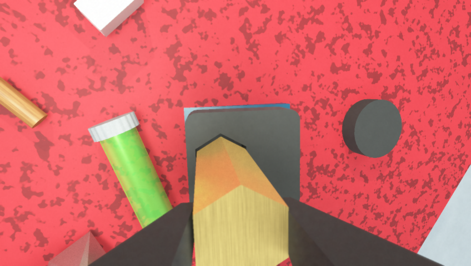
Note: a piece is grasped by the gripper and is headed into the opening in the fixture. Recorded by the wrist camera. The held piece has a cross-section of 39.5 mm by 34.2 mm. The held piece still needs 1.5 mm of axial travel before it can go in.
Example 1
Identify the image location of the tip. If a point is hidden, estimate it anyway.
(221, 163)
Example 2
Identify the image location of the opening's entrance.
(221, 162)
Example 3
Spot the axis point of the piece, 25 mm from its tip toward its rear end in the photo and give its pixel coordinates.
(224, 174)
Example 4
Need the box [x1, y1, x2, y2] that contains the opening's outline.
[195, 135, 246, 188]
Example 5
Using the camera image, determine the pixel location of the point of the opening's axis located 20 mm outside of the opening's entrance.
(223, 170)
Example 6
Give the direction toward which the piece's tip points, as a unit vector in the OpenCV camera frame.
[-0.12, -0.16, 0.98]
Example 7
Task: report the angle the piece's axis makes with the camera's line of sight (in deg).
16
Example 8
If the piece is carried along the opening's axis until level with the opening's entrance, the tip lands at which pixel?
(221, 163)
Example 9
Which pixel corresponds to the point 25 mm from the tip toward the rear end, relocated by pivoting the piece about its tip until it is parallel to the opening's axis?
(224, 174)
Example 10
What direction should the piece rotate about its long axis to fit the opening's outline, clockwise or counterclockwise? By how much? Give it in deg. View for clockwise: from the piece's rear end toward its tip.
0 degrees
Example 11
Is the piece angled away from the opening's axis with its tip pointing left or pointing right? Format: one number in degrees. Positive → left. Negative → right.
0
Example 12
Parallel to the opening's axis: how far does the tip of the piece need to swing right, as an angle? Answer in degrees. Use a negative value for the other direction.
0
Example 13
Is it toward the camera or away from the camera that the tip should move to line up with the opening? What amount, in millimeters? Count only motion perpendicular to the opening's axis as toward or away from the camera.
0.8 mm toward
